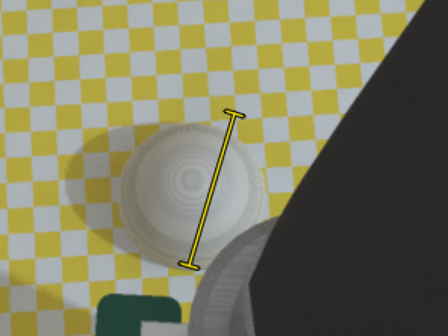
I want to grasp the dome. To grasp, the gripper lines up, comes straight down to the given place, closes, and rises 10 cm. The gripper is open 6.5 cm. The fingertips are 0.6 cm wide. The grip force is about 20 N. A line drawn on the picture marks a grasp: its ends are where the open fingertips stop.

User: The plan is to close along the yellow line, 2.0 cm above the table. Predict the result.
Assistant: It slips out of the fingers as they lift.
